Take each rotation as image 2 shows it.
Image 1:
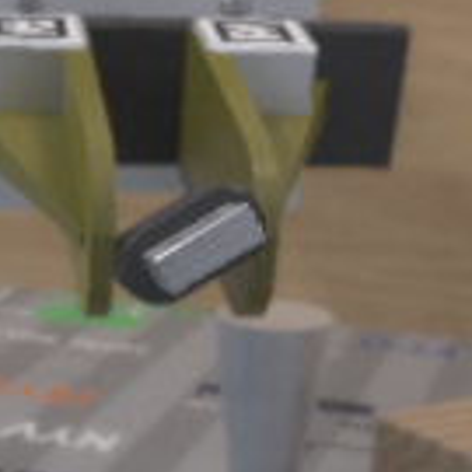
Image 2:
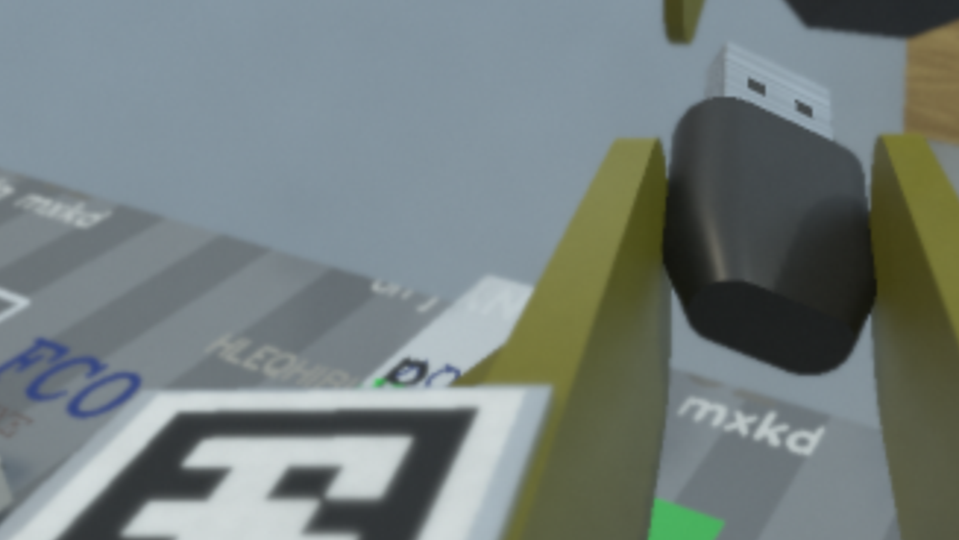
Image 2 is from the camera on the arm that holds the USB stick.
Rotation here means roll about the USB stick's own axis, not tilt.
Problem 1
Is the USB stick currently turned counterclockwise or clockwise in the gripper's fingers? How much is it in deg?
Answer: 31° clockwise
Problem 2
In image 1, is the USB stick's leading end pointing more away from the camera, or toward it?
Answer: toward
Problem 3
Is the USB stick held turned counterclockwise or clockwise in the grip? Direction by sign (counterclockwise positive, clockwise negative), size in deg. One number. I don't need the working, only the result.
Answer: -31
